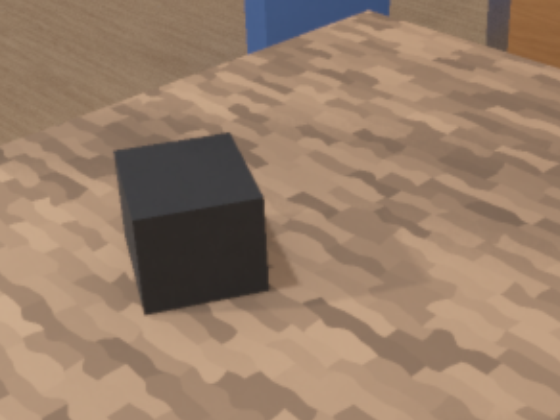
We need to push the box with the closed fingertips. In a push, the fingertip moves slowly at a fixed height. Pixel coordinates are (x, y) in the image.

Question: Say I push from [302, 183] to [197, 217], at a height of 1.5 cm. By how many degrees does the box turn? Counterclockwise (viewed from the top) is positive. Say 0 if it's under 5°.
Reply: 46
